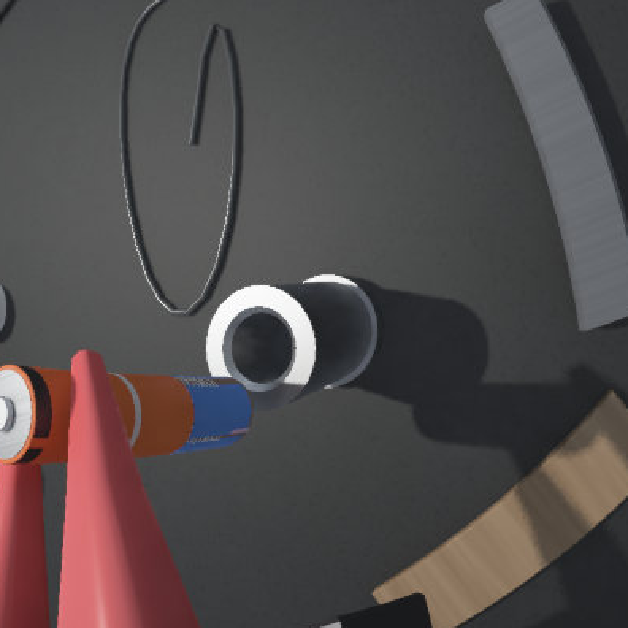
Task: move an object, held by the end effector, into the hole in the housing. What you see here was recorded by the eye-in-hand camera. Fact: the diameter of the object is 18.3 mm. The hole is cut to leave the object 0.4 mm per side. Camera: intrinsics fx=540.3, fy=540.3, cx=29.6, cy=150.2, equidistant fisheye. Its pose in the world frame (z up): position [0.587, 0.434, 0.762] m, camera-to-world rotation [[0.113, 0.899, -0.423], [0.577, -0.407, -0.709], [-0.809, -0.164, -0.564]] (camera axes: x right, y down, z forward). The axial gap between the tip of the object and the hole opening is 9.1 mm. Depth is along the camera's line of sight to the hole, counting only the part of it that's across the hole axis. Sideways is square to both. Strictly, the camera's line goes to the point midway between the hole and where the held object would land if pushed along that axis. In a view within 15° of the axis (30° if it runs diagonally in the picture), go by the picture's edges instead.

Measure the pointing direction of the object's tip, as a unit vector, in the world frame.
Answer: [0.15, 0.00, -0.99]
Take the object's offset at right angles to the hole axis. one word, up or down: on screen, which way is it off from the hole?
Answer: down
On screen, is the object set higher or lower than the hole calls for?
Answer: lower
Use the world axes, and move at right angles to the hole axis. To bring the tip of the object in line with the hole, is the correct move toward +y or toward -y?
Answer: +y
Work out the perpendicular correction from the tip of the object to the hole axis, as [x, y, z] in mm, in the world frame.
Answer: [-14.2, 7.6, 0.0]
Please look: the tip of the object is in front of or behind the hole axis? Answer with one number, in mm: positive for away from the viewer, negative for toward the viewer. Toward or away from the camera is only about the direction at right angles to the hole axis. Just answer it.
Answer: 8.8
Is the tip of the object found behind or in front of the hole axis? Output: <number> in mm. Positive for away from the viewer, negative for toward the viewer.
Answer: 8.8
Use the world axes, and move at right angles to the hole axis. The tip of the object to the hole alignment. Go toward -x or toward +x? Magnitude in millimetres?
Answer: -x, 14.2 mm
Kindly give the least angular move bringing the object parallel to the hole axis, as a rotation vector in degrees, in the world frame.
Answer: [0, 9, 0]
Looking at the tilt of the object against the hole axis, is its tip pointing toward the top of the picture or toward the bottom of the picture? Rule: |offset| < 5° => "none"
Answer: down
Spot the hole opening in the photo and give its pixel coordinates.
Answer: (257, 349)
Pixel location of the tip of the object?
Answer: (223, 411)
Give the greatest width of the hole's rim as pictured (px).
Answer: 72 px
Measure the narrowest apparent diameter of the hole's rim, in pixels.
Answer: 62 px
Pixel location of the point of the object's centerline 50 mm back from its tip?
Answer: (70, 416)
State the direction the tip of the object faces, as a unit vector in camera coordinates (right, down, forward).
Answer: [0.82, 0.30, 0.49]
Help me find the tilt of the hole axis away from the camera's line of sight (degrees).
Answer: 31°
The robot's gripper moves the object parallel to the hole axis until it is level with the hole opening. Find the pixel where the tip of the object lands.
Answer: (242, 405)
